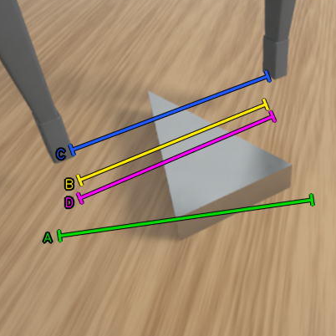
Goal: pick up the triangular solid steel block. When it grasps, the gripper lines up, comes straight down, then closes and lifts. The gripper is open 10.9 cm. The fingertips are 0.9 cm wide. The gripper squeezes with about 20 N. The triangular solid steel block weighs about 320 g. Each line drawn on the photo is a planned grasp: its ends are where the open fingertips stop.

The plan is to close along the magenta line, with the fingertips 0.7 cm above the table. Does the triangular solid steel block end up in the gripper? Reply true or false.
true
